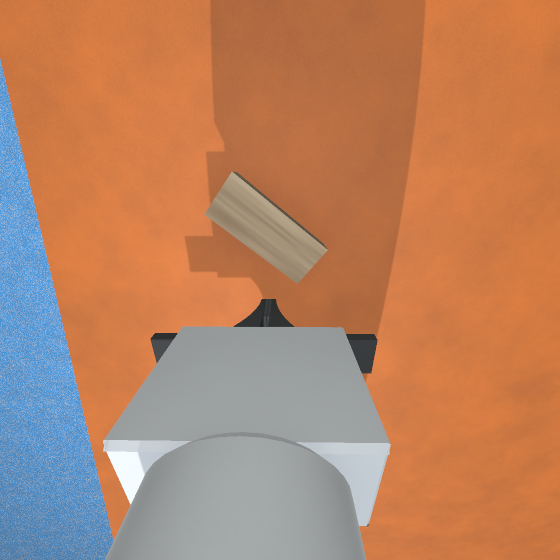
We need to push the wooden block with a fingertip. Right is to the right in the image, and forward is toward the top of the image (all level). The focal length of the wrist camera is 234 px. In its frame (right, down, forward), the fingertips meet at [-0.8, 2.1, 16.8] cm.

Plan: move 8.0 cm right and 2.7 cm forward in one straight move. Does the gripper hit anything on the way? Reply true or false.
false

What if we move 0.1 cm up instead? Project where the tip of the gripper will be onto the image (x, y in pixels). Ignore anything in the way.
[269, 309]

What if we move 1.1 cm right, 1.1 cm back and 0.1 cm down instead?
[284, 321]
